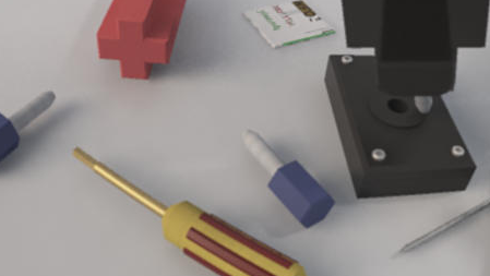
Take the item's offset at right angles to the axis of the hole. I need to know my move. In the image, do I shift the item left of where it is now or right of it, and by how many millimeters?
Left of it, 9.0 mm
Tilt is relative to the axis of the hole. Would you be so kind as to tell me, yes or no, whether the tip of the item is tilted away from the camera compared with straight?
Yes
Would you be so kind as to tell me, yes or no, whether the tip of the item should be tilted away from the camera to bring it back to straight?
No
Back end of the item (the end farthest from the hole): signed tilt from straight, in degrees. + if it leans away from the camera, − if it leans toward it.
-12°
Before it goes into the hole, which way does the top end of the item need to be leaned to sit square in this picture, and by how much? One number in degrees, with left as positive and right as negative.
-18°
